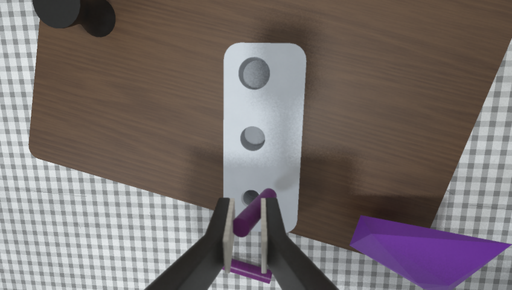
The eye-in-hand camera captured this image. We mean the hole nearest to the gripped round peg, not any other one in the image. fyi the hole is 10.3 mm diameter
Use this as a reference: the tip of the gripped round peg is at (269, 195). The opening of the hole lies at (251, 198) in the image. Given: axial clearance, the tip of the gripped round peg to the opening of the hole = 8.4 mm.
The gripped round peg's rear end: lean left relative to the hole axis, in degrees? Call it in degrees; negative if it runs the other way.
+13.7
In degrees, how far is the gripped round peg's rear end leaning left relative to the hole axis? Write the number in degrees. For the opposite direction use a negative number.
+13.7
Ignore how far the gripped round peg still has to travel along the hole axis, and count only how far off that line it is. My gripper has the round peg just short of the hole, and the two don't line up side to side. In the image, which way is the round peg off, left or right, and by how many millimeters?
Right, 9.7 mm
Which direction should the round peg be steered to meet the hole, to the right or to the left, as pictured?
It should be steered to the left.
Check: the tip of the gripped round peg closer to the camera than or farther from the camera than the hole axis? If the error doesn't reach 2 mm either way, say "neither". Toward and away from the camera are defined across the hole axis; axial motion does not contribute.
closer
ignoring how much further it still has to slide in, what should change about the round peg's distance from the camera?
make it farther
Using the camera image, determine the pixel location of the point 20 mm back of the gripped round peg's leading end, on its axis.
(257, 209)
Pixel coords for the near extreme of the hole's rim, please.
(253, 190)
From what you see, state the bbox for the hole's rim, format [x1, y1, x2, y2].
[242, 190, 259, 206]
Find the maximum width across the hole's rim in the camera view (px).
17
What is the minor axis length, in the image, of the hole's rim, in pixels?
16
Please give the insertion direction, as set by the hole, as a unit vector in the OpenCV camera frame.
[0.10, -0.19, 0.98]
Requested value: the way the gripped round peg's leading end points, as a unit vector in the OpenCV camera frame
[0.34, -0.17, 0.93]
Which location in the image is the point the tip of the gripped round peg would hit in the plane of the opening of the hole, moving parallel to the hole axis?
(270, 190)
